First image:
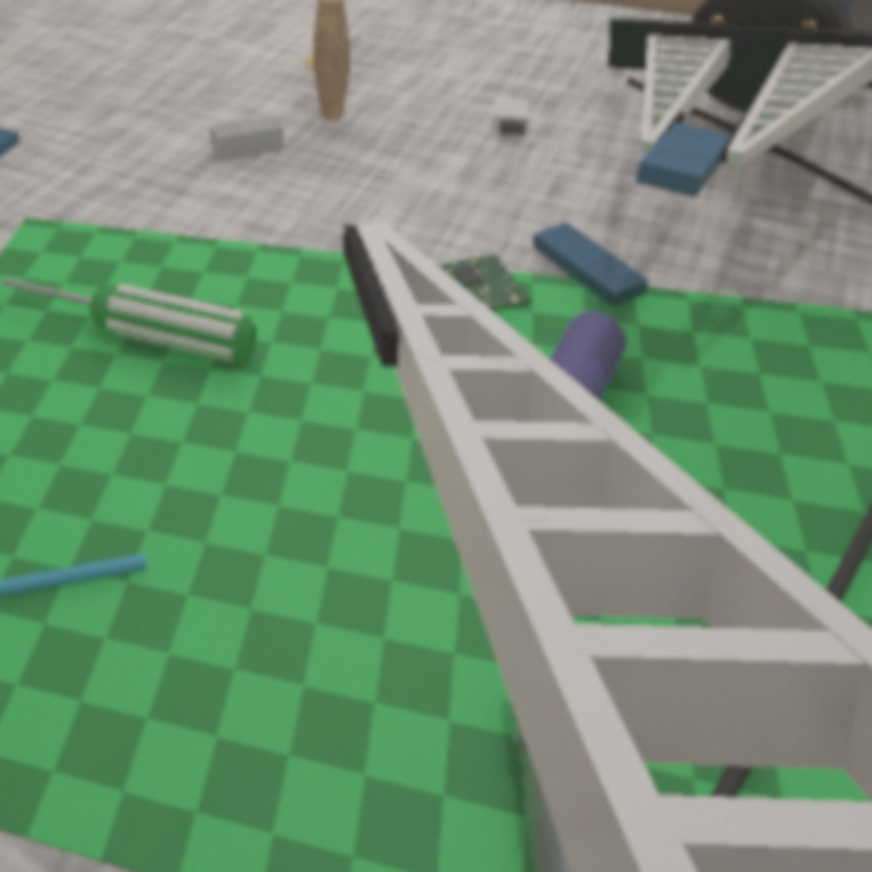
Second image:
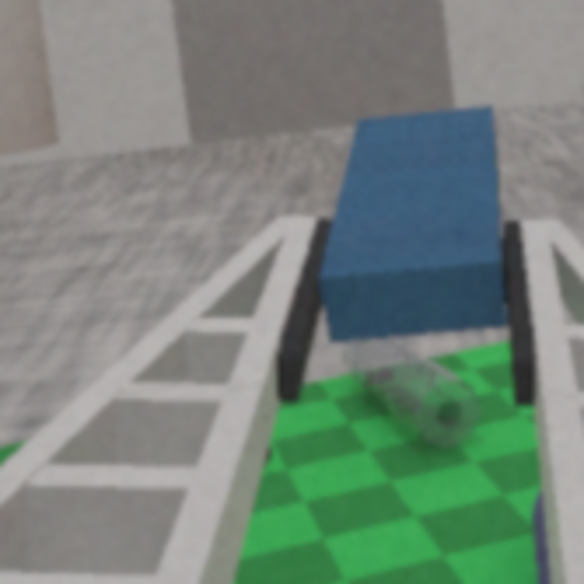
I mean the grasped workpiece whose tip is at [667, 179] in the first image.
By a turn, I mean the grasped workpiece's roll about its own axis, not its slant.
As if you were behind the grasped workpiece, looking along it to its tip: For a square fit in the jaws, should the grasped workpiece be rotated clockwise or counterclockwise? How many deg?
7° clockwise

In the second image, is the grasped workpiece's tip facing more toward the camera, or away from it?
away
